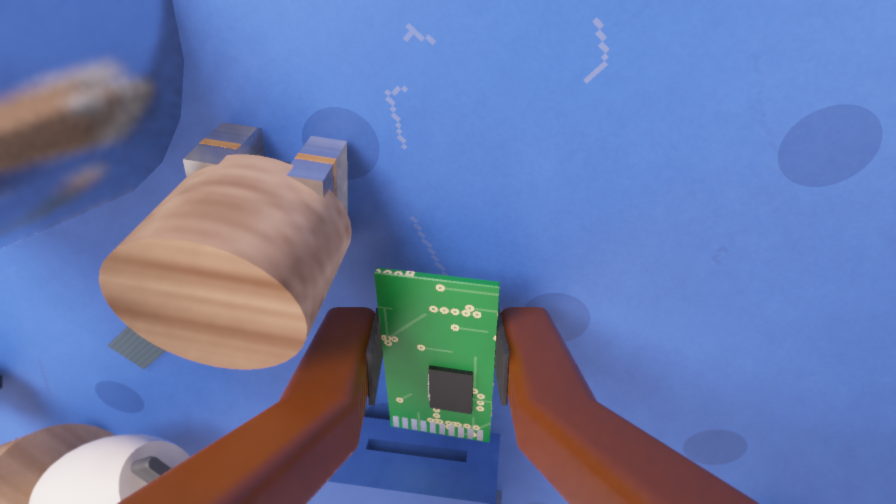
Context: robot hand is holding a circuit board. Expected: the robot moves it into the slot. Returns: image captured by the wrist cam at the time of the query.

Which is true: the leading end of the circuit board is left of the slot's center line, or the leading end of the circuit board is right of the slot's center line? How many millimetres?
right, 5.2 mm
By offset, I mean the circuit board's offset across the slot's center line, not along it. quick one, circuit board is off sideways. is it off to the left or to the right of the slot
to the right
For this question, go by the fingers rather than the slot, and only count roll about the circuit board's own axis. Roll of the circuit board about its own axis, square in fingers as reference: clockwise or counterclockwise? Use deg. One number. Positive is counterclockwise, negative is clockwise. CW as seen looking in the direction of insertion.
-11
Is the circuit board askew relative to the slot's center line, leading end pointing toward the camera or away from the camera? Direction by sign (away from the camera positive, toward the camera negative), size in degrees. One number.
0
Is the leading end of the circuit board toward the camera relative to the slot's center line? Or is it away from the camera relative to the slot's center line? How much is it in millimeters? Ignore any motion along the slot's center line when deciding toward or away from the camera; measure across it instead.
toward, 0.7 mm
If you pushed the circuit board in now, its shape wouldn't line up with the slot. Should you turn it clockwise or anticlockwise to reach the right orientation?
Turn it anticlockwise.
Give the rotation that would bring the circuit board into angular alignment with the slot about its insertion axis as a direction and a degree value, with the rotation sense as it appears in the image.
anticlockwise 3 deg
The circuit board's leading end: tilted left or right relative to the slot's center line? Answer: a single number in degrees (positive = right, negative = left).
1
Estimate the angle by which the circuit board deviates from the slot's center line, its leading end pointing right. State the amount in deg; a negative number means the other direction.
1
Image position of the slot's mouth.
(416, 450)
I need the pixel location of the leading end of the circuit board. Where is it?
(440, 431)
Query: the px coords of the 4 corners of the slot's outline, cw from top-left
(368, 438), (467, 450), (466, 462), (365, 449)
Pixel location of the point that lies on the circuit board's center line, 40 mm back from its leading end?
(436, 290)
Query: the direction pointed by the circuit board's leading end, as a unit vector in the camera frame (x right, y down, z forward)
[0.02, 0.80, 0.60]
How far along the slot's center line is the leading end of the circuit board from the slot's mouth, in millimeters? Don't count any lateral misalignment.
7.6 mm
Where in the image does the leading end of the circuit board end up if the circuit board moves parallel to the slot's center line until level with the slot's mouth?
(440, 452)
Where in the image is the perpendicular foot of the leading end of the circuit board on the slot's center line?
(415, 429)
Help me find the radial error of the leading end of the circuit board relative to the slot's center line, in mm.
5.3 mm
